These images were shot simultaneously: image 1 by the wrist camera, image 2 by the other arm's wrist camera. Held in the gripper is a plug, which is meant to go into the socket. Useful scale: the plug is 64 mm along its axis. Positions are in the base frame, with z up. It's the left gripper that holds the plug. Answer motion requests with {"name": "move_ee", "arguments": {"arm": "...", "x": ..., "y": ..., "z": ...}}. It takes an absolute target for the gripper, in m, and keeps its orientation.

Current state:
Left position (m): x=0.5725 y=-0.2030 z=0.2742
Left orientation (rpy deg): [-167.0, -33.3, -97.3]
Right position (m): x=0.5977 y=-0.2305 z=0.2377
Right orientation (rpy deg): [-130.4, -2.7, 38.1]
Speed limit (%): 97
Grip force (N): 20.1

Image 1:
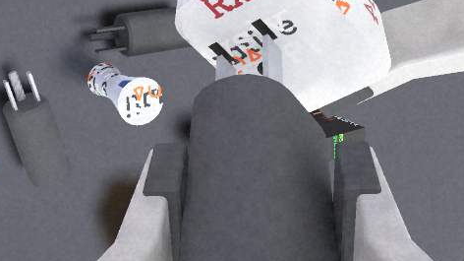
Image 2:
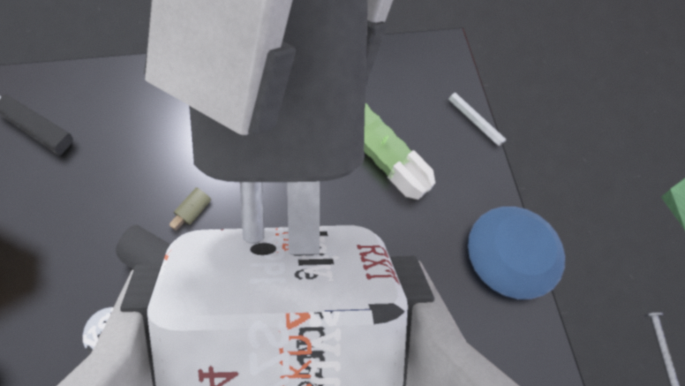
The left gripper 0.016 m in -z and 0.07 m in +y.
{"name": "move_ee", "arguments": {"arm": "left", "x": 0.5725, "y": -0.1330, "z": 0.2582}}
